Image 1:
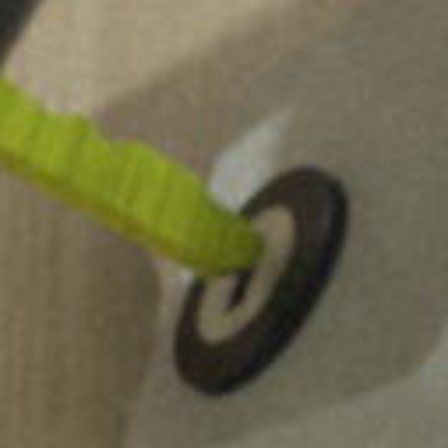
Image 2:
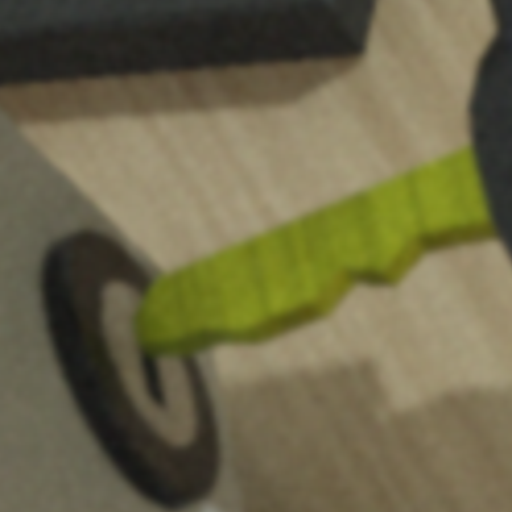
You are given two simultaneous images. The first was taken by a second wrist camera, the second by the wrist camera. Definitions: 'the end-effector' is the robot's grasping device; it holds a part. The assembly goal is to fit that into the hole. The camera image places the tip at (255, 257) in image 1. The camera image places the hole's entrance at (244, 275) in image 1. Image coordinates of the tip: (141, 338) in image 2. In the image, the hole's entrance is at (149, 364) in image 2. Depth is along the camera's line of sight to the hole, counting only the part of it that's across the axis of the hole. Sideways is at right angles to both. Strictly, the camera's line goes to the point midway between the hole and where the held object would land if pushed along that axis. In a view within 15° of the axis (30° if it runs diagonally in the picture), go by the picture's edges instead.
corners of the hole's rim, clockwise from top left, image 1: (245, 246), (266, 234), (243, 305), (223, 315)
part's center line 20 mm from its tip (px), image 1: (60, 149)
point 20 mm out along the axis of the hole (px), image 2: (383, 259)
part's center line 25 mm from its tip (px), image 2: (449, 211)
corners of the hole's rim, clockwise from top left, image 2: (131, 315), (153, 335), (167, 414), (145, 395)
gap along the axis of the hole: 1.2 mm
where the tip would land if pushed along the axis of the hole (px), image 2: (127, 345)
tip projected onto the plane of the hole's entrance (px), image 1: (266, 264)
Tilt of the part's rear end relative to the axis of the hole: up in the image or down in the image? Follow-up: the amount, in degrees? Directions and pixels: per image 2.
down, 2 deg
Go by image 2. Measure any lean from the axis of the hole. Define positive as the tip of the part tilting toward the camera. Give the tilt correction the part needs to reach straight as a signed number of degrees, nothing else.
-2
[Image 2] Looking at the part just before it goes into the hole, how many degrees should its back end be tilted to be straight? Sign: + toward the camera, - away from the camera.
+2°
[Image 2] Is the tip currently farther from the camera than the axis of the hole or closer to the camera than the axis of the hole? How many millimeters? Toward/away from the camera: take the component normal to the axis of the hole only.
closer, 2.5 mm
